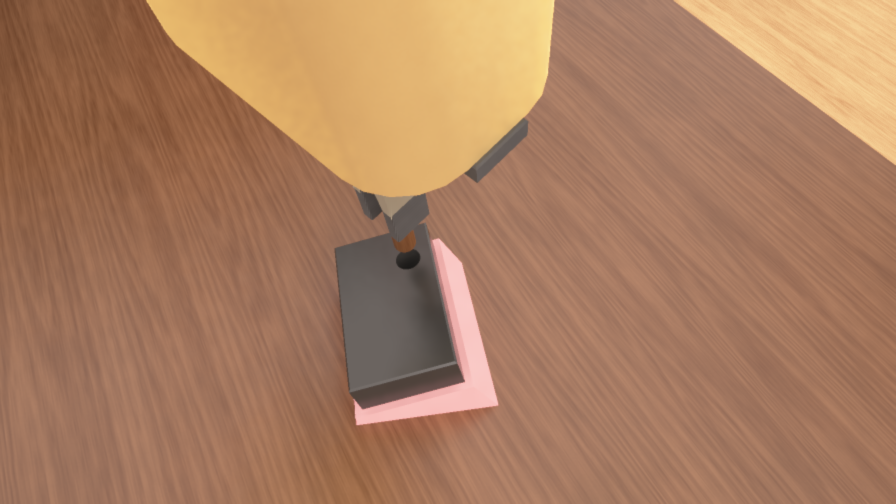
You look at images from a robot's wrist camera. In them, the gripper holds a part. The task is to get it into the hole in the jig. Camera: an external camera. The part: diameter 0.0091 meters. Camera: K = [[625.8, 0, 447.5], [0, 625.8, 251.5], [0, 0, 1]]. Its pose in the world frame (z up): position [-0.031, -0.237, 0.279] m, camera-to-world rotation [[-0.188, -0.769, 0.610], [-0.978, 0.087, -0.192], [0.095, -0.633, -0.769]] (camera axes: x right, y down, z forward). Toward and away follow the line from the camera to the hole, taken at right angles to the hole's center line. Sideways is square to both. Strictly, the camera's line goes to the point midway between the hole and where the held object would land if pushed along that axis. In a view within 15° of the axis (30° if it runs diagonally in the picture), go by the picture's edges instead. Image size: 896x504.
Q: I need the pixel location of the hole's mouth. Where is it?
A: [408, 259]
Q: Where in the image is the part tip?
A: [405, 243]
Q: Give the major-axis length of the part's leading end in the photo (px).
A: 18
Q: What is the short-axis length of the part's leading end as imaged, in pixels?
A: 16
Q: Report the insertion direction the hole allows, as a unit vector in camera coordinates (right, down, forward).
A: [0.19, 0.58, 0.79]
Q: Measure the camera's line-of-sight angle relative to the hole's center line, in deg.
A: 38
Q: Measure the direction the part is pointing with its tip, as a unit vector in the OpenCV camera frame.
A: [0.08, 0.45, 0.89]
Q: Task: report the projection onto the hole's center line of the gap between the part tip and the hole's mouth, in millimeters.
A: 10.7
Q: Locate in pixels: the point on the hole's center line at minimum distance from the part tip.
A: [401, 244]
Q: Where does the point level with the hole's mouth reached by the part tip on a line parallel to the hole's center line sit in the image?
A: [411, 258]
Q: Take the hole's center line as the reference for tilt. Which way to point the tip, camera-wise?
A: Toward the camera.
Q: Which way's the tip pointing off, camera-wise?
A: Away from the camera.
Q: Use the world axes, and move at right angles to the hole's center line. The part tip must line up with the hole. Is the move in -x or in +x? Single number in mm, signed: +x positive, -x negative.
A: 0.1
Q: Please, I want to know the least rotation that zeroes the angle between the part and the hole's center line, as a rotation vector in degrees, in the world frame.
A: [-5, 10, -3]
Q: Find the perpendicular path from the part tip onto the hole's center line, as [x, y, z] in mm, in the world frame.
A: [0.1, 1.4, -0.4]
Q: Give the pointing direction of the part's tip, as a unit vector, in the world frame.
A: [0.18, -0.21, -0.96]
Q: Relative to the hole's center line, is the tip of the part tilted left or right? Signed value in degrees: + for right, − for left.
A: -3
